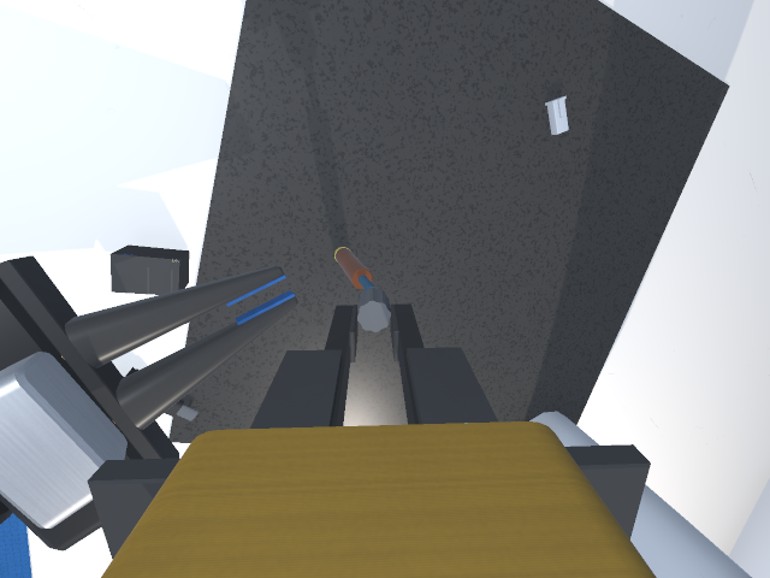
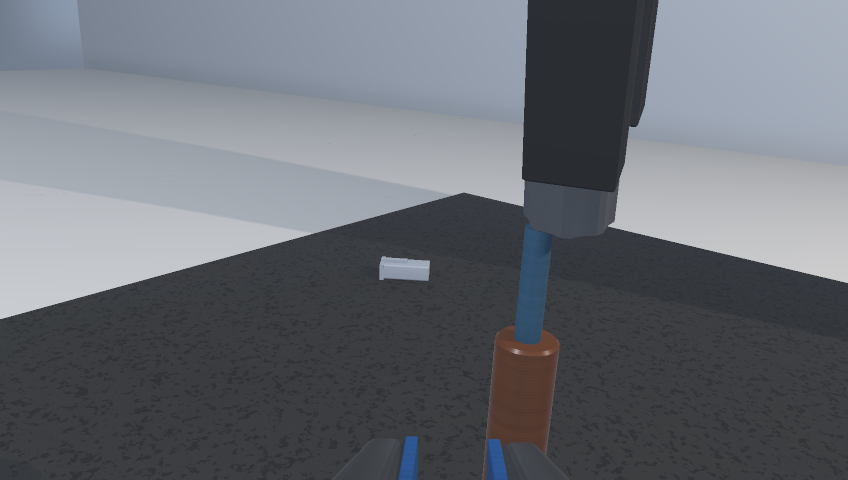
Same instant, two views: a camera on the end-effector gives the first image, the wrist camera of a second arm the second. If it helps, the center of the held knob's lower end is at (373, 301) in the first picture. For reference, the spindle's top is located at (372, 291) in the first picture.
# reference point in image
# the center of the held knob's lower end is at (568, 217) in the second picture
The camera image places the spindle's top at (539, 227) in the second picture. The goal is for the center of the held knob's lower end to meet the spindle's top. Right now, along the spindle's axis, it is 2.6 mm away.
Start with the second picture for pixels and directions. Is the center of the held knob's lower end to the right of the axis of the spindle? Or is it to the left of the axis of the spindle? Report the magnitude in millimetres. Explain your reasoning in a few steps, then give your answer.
Leading end at (568, 217), spindle at (539, 227)
Gap along the axis ≈ 2.6 mm
Pushed straight on, it lands at (566, 231)
Its miss has a component of 27.5 px to the right
Scale that way ≈ 5.73 px/mm
Offset = 27.5 / 5.73 = 4.8 mm
Answer: Right, 4.8 mm
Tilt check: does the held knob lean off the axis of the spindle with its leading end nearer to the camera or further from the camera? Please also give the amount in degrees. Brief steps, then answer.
If it were straight, the held knob would be seen about 75° from end-on
It's seen about 61° from end-on
Its back end leans 75 - 61 = 14° nearer to the camera, so its leading end points further from the camera
Answer: Further, 14 degrees
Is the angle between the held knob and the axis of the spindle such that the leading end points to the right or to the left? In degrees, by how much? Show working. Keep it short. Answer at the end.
Leading end at (568, 217)
10 mm back along its center line: (572, 165)
If it were straight, that would be at (575, 161)
The difference has a component of 2.5 px to the left
At about 6.05 px/mm, that's 2.5 / 6.05 = 0.4 mm
Its back end leans asin(0.4 / 10) = 2° that way, so its leading end points to the right
Answer: Right, 2 degrees
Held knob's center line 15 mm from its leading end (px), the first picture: (374, 312)
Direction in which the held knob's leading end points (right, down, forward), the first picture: [-0.04, -0.30, 0.95]
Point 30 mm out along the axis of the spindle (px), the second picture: (557, 54)
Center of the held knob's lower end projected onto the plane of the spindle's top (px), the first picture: (372, 300)
